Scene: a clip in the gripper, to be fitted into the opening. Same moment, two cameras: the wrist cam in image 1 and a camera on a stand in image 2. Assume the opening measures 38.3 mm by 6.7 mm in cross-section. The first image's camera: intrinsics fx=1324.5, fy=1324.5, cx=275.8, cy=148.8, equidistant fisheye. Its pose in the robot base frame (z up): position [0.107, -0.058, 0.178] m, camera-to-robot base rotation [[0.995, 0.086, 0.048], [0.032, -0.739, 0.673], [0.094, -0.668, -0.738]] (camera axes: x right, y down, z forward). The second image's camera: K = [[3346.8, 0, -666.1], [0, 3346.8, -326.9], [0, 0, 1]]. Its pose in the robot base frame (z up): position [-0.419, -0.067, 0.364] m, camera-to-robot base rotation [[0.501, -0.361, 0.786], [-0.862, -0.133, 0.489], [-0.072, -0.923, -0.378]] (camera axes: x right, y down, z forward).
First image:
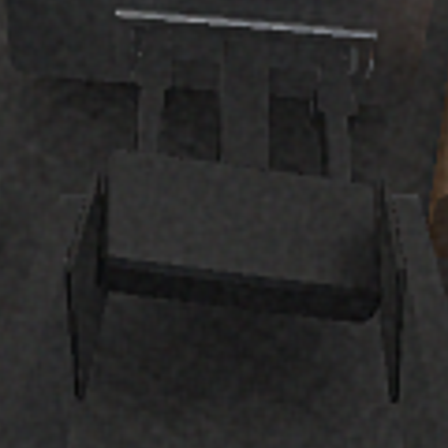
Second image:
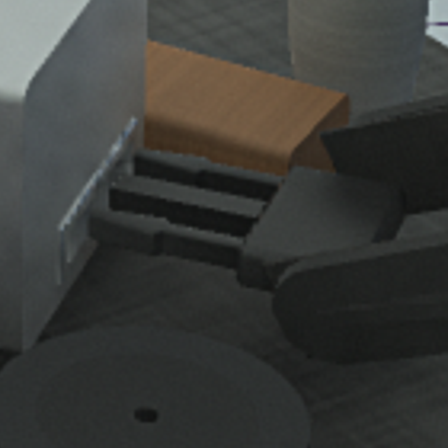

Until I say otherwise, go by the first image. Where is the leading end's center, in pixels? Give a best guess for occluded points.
(244, 50)
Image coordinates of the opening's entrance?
(244, 50)
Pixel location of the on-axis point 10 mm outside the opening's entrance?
(241, 92)
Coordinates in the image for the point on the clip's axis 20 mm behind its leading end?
(242, 141)
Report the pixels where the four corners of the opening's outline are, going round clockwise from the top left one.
(130, 26), (360, 46), (354, 74), (129, 54)
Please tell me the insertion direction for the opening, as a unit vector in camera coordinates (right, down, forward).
[0.03, -0.74, 0.67]
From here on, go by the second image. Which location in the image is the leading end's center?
(113, 192)
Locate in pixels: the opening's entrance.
(101, 200)
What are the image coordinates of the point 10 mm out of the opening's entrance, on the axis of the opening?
(153, 211)
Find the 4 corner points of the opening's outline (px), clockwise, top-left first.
(133, 136), (132, 166), (67, 266), (67, 235)
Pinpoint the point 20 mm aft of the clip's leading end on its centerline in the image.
(220, 214)
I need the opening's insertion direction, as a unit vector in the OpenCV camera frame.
[-0.86, -0.13, 0.49]
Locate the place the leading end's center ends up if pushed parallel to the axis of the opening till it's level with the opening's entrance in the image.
(101, 189)
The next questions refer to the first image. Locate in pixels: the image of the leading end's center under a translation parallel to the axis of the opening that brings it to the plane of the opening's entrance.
(245, 41)
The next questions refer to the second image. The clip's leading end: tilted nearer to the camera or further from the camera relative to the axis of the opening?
Nearer
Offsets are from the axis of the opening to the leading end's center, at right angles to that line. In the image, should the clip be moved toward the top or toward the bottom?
Bottom
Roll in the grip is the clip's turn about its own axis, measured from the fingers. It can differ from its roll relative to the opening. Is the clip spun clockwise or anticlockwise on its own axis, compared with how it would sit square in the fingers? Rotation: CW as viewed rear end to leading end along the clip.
Clockwise
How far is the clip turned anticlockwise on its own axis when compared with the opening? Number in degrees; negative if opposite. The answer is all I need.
-7
